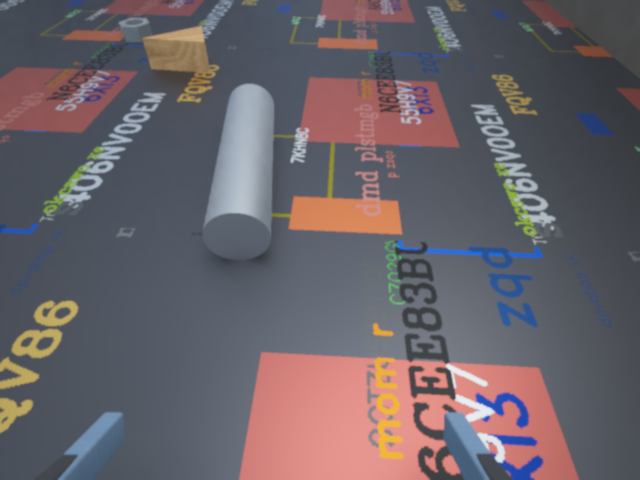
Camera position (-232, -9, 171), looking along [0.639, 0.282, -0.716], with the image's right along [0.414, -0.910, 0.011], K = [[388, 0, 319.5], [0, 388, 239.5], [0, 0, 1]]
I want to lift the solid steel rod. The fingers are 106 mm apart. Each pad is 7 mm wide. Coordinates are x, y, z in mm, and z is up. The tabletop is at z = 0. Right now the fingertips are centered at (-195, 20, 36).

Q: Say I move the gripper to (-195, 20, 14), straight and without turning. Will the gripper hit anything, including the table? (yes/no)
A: no
